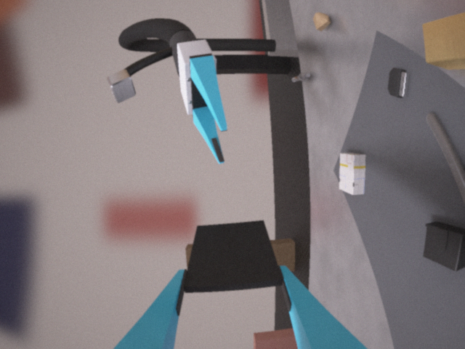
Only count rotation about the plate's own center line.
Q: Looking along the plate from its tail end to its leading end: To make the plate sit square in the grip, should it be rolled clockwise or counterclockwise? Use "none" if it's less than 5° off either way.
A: none
